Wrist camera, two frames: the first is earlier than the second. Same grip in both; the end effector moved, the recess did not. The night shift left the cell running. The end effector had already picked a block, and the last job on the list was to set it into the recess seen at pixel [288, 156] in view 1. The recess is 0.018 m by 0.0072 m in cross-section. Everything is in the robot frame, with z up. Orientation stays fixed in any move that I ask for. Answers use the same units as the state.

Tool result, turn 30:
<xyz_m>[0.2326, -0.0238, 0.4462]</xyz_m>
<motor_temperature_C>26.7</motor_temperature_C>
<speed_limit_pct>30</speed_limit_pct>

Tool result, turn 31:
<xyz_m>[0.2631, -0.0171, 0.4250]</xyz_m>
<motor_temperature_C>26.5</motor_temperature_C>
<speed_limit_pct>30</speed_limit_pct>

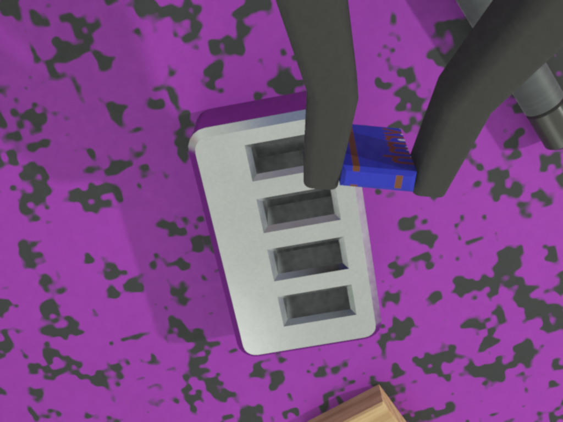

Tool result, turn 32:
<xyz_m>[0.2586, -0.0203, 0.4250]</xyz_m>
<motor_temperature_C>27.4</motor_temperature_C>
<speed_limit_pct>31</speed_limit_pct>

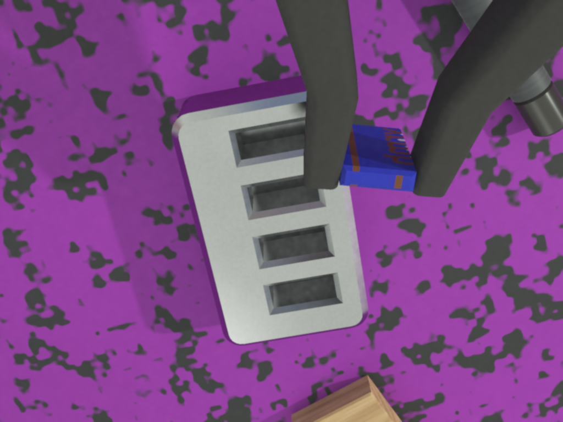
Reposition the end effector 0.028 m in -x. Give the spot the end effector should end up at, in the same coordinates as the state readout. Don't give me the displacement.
[0.2306, -0.0203, 0.4250]
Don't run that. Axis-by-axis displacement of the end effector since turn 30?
[0.0260, 0.0035, -0.0212]
